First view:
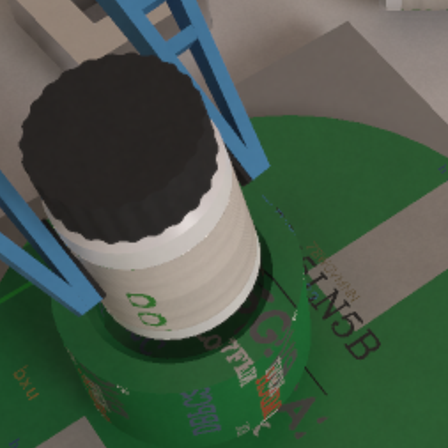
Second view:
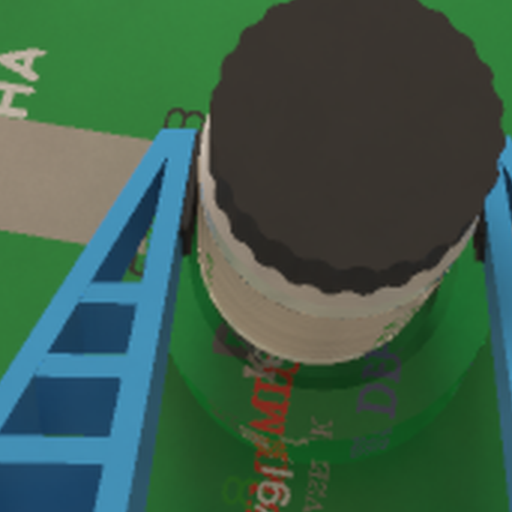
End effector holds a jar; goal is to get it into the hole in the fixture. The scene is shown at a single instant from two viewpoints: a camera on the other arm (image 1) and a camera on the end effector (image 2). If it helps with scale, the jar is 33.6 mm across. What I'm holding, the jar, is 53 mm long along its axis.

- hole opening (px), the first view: [178, 277]
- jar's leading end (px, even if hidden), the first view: [180, 267]
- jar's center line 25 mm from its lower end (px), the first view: [151, 207]
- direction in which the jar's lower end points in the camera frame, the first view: [0.06, 0.54, 0.84]
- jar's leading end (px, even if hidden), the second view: [316, 242]
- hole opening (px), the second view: [324, 247]
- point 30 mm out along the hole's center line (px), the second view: [323, 183]
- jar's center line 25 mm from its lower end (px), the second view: [333, 192]
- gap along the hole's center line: 2.7 mm
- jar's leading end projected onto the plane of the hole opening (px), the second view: [316, 247]
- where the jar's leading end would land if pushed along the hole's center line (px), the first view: [182, 273]
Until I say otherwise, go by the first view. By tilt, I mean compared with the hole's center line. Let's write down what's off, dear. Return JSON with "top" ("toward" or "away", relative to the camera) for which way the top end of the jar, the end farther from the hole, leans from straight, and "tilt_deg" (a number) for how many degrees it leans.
{"top": "toward", "tilt_deg": 2}
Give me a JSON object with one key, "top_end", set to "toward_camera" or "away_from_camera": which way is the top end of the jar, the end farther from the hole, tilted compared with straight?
{"top_end": "toward_camera"}
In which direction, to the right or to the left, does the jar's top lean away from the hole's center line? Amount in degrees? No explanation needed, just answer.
5° left
